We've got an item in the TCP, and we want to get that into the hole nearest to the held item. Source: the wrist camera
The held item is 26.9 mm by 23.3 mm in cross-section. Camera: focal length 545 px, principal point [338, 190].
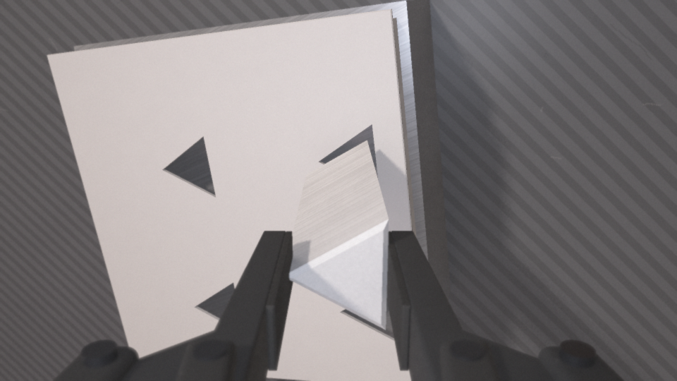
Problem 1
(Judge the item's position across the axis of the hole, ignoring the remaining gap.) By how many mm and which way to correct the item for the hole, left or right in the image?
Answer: 2 mm right
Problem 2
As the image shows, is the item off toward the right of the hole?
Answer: No
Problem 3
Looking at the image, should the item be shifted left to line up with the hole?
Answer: No
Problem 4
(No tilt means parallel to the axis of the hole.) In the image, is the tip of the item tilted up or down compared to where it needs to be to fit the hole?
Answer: down
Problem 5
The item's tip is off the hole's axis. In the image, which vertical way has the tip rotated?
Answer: Down
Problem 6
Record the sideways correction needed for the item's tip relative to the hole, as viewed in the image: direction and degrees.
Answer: Right, 16°
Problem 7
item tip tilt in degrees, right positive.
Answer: -16
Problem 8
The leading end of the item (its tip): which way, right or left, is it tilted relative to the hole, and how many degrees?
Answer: Left, 16°
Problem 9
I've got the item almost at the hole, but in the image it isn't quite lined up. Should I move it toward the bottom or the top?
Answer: top
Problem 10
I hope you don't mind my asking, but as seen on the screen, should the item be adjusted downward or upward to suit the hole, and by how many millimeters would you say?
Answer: Upward, 3 mm
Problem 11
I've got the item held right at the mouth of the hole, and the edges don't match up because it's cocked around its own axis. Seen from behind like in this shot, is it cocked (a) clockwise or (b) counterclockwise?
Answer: a
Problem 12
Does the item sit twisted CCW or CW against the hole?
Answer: It sits twisted 7° CW.
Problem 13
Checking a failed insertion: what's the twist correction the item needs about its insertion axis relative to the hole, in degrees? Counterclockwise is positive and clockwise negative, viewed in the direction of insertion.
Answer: 7°
